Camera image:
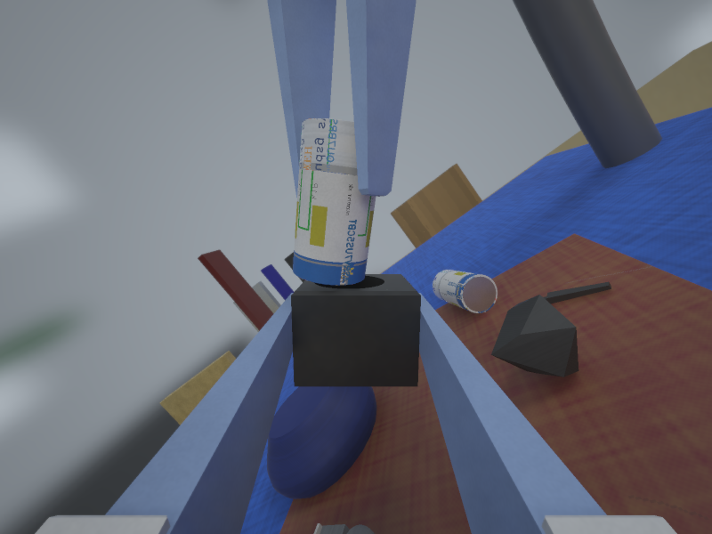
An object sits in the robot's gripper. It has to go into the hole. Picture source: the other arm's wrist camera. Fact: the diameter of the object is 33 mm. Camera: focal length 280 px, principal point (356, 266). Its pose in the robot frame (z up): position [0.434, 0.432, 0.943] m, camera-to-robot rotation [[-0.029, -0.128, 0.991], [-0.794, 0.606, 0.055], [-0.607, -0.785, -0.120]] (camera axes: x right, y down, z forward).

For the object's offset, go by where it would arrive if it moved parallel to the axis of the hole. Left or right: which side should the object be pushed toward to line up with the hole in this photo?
right
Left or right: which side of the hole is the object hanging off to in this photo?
left
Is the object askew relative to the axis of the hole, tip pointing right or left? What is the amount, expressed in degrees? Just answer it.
7 degrees left
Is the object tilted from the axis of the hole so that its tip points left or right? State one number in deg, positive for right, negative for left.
-7
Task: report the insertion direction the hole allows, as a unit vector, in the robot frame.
[0.02, 0.61, -0.79]
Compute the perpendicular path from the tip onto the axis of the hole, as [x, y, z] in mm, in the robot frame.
[6.8, -7.5, -5.5]
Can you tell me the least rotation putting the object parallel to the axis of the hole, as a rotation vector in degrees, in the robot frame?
[-7, 6, 4]
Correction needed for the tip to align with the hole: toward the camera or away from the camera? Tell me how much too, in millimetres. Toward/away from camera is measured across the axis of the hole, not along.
Hard to tell from this view: probably between 3.0 mm toward and 8.0 mm away. I'd look again from closer, or from another side.
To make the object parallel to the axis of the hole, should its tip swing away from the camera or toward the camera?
Toward
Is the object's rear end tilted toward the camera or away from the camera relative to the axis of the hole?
Toward
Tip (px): (329, 273)
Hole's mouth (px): (349, 281)
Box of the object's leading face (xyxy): [292, 262, 364, 285]
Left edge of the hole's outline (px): (314, 281)
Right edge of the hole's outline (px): (384, 280)
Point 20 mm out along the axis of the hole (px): (349, 239)
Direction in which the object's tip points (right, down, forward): [-0.12, 0.95, 0.27]
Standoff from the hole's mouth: 5.1 mm
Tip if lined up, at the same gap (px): (349, 270)
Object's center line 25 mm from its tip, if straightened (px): (328, 218)
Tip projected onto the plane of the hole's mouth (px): (329, 284)
